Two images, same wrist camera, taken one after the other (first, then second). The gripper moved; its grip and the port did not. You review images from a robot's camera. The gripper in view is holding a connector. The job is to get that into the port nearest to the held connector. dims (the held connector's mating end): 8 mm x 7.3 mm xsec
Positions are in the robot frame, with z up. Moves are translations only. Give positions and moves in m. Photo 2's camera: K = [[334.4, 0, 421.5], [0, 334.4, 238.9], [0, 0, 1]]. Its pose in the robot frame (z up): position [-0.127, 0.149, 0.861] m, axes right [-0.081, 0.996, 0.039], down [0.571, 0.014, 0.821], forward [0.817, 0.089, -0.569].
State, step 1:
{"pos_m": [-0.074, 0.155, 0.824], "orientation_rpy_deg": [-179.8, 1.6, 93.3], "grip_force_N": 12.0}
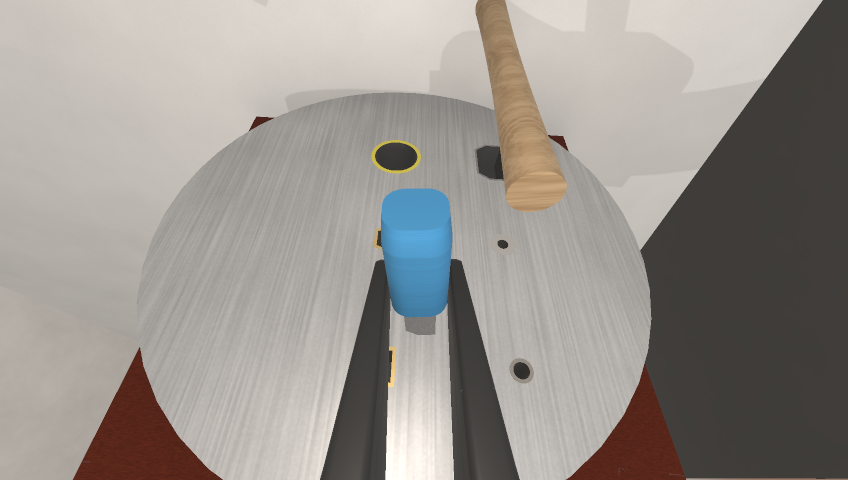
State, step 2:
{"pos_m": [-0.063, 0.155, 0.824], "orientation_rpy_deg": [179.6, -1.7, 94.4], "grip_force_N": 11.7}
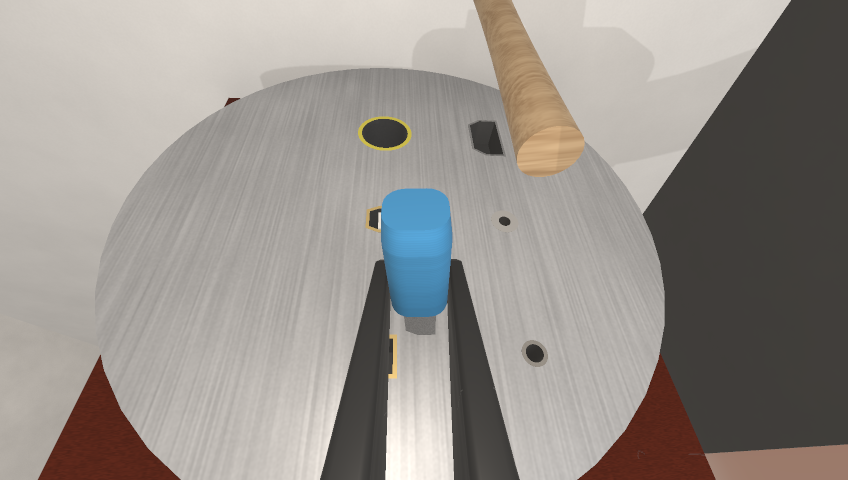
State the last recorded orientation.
[179.6, -1.7, 94.4]
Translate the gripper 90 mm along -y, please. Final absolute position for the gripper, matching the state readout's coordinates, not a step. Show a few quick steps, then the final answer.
Now at [-0.063, 0.155, 0.824]
Move by [0.000, -0.090, 0.000]
x: -0.063 + 0.000 = -0.063
y: 0.155 - 0.090 = 0.065
z: 0.824 + 0.000 = 0.824
Answer: [-0.063, 0.065, 0.824]
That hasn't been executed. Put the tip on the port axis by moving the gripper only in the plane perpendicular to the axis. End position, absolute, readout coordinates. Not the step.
[-0.063, 0.144, 0.832]
